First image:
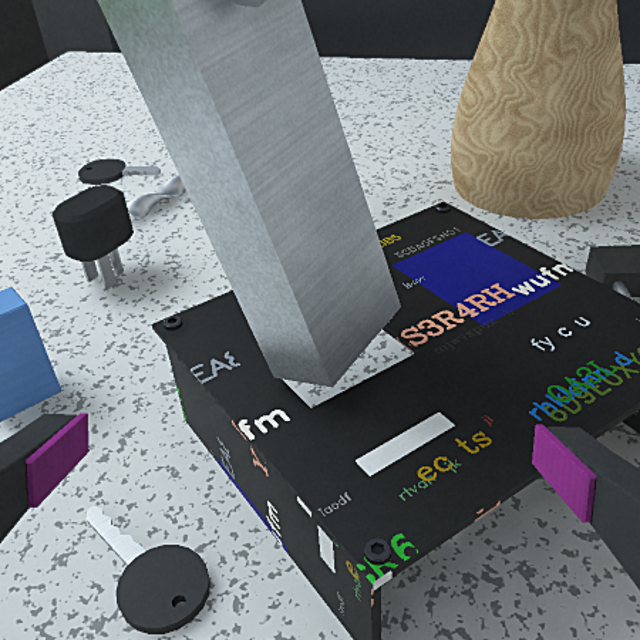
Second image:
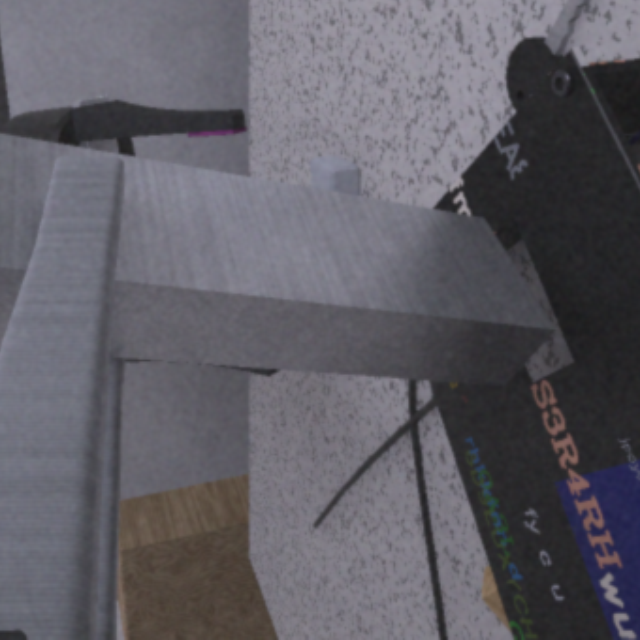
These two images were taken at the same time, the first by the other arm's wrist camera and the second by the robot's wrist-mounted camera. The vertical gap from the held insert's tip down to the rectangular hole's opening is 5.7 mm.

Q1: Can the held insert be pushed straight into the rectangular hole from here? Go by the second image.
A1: Not yet. Swing the held insert's back end 13 degrees toward the bottom of the picture and 12 degrees further from the camera, pivoting on its tip. Turn it 21 degrees clockwise, as seen from its back end. Move the held insert 1 mm toward the bottom of the picture. Then push it straight in.
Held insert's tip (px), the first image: [340, 344]
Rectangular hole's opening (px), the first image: [343, 358]
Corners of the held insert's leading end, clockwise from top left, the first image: [346, 308], [396, 312], [332, 387], [280, 378]
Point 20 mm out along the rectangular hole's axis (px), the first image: [341, 304]
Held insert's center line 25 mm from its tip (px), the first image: [311, 272]
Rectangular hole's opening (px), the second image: [518, 299]
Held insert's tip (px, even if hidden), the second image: [497, 299]
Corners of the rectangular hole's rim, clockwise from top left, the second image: [472, 248], [511, 211], [573, 361], [525, 386]
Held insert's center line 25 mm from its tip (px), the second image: [416, 289]
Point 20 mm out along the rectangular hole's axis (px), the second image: [448, 311]
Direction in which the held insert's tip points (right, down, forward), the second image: [0.92, 0.15, 0.37]
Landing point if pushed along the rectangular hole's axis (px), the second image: [517, 295]
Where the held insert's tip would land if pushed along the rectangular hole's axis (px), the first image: [340, 359]
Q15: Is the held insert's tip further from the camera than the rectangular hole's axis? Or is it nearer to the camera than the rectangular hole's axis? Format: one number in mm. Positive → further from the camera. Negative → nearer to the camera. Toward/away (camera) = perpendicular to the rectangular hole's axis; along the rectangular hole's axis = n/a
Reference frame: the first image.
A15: -1
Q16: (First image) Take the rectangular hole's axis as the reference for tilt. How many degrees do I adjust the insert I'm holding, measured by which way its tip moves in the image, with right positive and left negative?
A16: -16°
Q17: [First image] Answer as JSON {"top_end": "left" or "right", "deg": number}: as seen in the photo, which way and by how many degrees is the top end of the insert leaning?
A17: {"top_end": "left", "deg": 16}
